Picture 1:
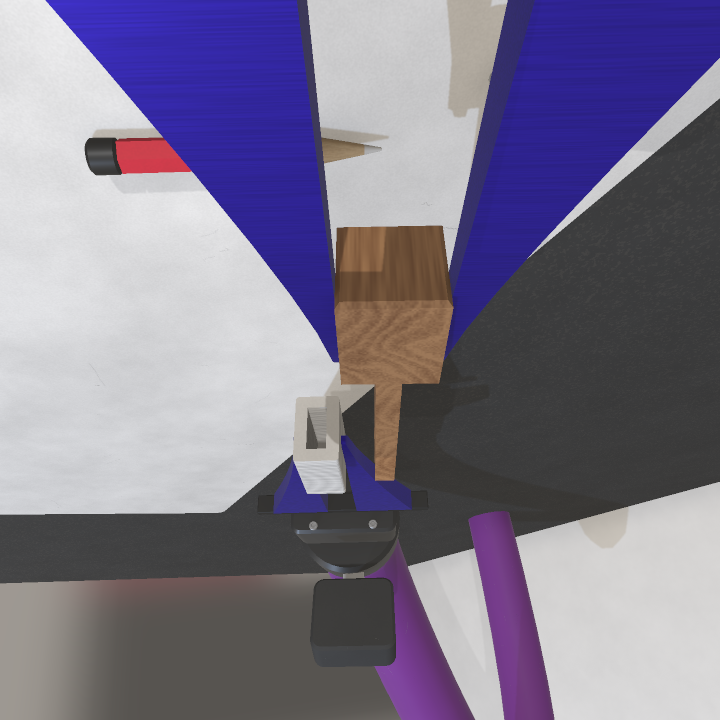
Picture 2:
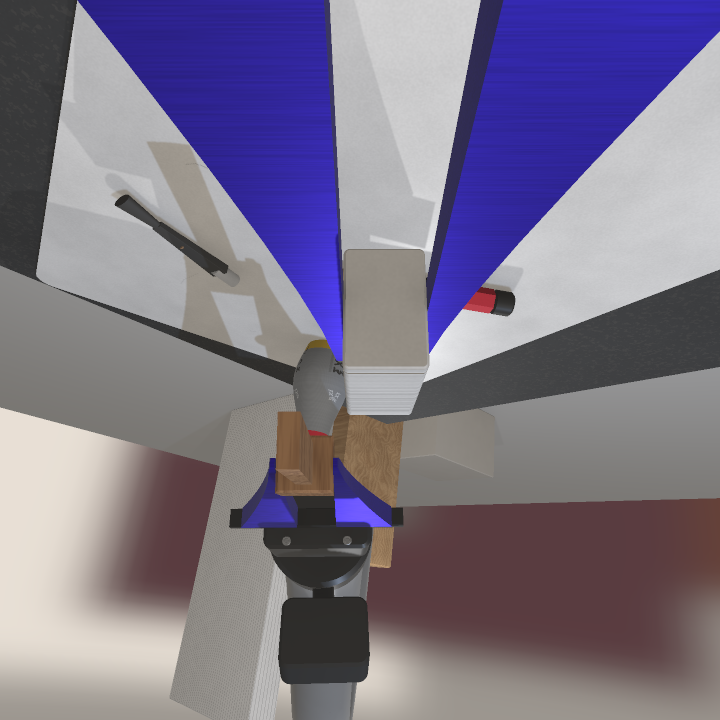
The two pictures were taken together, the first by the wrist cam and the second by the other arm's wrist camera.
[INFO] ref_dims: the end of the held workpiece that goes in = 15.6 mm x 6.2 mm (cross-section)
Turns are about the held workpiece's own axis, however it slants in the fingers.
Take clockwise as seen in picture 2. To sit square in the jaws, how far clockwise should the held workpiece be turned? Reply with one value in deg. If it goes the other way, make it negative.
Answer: 0
